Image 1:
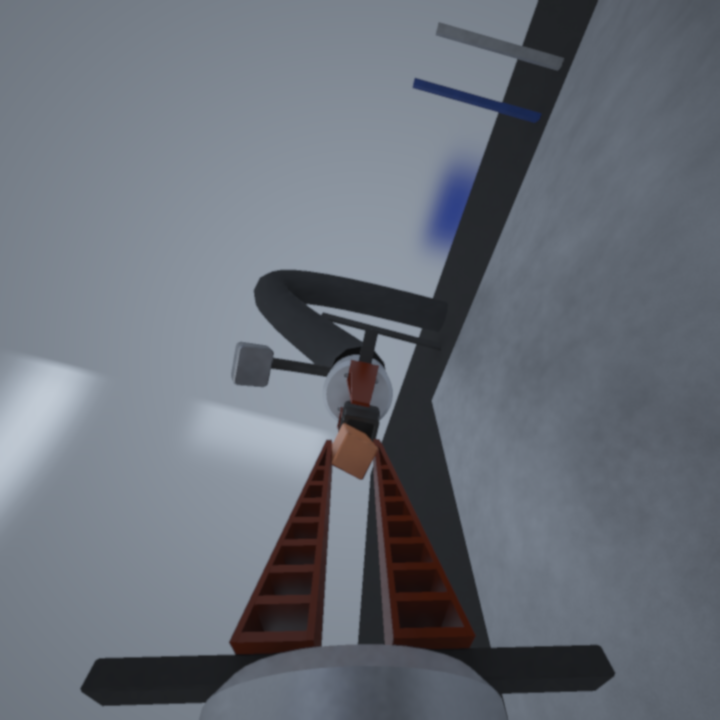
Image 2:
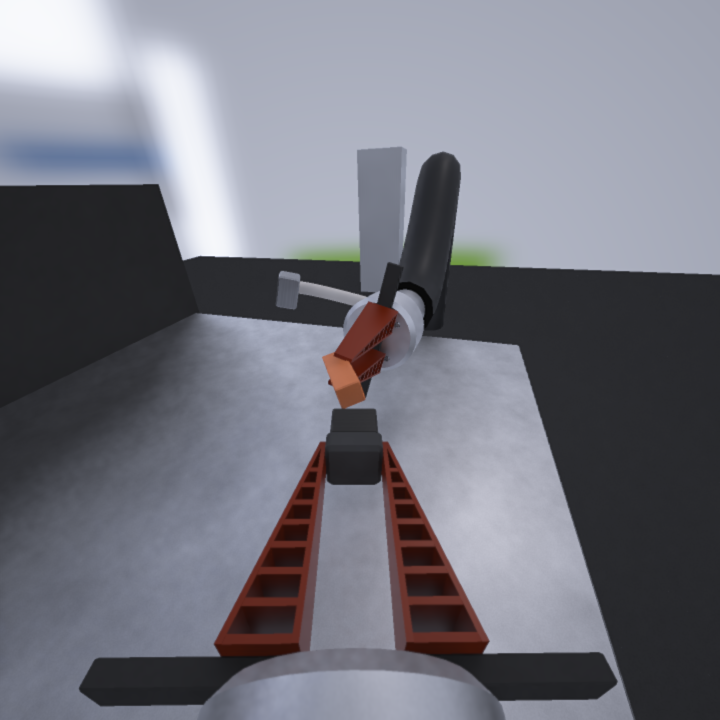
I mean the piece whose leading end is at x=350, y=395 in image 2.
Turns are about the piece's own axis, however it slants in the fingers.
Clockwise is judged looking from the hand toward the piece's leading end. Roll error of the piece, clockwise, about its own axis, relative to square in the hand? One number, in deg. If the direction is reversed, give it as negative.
28
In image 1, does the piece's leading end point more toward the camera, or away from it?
away
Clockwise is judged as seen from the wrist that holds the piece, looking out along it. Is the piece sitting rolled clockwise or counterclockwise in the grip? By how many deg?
clockwise, 28°
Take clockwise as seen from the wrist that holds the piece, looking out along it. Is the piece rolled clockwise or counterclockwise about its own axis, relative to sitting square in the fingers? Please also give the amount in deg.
clockwise, 28°
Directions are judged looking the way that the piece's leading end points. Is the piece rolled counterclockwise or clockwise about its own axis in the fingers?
clockwise
